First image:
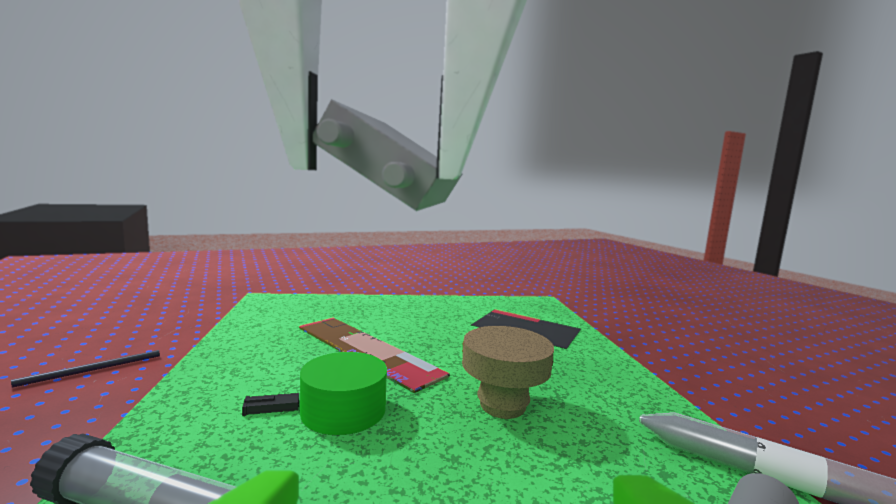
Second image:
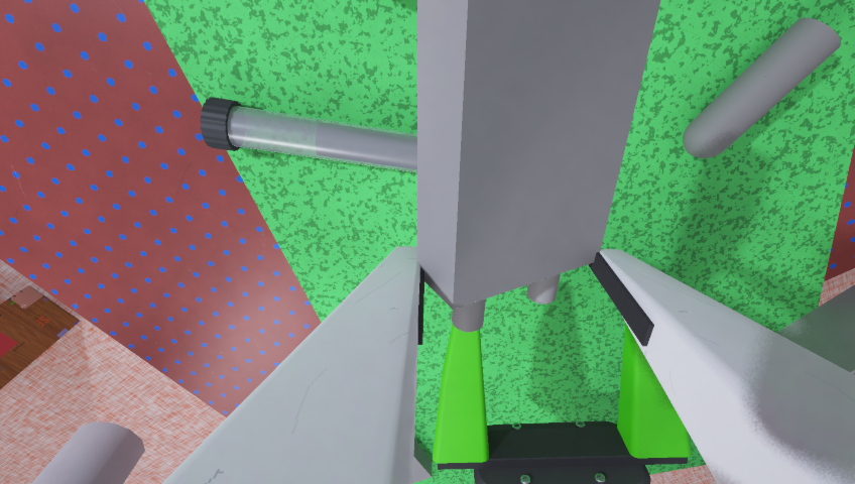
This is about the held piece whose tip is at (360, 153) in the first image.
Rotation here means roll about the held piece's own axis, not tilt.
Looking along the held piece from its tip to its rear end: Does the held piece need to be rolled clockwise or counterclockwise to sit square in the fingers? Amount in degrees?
29 degrees counterclockwise

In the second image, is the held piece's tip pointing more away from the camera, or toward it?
Away

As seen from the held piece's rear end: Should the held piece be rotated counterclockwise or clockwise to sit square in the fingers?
Clockwise

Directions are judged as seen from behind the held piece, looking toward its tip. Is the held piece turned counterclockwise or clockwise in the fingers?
Counterclockwise

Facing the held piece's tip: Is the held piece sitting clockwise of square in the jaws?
Yes
